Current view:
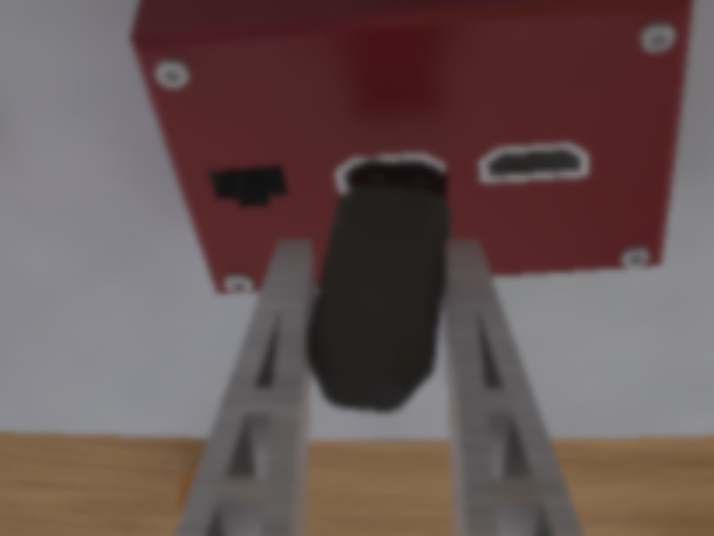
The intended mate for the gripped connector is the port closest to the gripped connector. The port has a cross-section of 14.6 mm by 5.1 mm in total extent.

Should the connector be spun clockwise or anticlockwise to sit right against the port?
anticlockwise
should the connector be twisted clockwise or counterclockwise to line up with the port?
counterclockwise
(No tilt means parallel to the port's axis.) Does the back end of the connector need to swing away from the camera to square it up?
Yes
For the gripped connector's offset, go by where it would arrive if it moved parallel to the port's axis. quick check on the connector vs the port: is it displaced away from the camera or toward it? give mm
toward the camera, 7 mm
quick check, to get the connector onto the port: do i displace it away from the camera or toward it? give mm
away from the camera, 7 mm
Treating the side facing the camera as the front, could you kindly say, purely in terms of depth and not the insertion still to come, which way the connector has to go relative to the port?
Toward the back
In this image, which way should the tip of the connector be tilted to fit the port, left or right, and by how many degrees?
Left, 7 degrees
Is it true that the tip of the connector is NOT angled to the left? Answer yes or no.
yes
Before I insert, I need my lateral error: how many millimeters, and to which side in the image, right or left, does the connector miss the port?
2 mm, right
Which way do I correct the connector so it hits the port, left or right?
left
